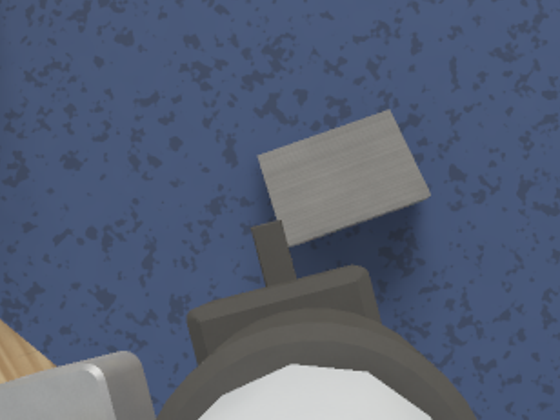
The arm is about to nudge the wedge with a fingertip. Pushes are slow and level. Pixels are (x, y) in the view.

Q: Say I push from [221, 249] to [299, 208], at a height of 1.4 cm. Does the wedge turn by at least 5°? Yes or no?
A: No
